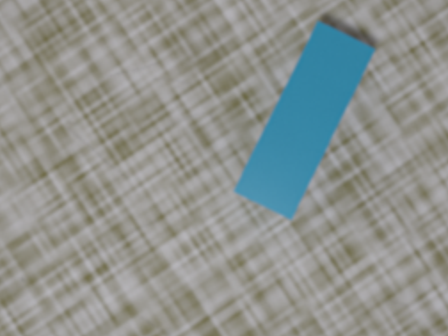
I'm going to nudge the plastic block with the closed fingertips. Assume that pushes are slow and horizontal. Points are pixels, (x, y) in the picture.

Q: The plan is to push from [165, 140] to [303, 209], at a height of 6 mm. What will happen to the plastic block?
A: It slides, and turns counterclockwise by about 45° (seen from above).
